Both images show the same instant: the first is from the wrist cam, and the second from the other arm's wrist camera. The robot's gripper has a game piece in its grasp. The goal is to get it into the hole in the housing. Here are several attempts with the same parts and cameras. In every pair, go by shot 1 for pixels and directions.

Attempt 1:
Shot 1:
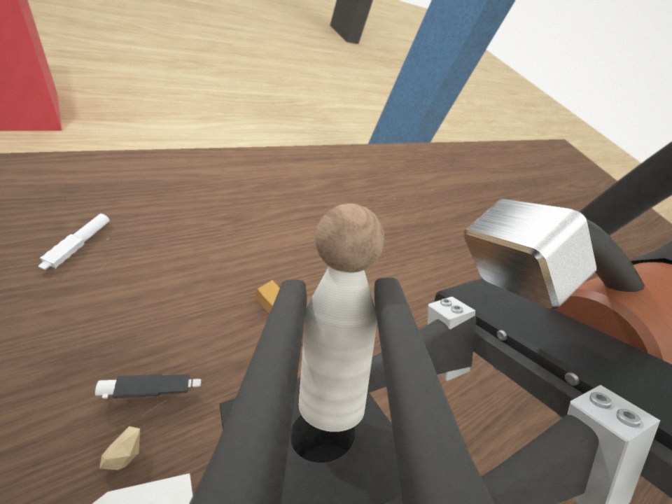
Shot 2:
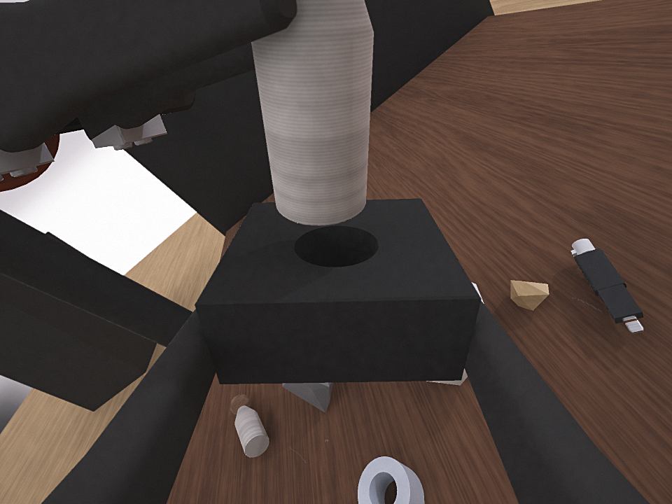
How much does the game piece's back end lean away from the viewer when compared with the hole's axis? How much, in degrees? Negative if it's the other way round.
3

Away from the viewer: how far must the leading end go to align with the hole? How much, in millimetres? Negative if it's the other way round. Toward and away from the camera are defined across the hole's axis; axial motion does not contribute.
2.1

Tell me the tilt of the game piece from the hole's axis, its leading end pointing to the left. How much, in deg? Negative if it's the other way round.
8

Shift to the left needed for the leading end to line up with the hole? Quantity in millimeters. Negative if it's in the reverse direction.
3.4
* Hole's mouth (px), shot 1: x=322, y=432
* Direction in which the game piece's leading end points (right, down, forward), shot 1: [-0.09, 0.96, 0.27]

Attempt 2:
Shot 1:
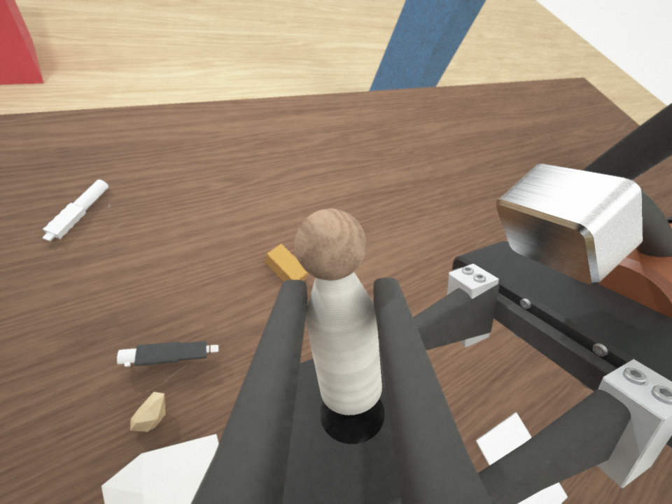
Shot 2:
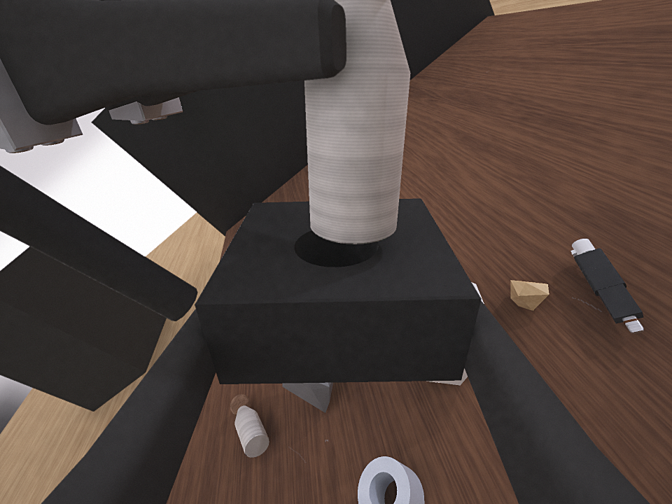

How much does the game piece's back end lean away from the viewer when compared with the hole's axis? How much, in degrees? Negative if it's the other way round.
0

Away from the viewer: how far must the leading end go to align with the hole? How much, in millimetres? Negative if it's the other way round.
-4.7

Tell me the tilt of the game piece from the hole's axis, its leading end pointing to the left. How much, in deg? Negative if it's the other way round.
-3
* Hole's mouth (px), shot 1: x=352, y=412
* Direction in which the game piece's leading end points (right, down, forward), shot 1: [0.12, 0.88, 0.47]
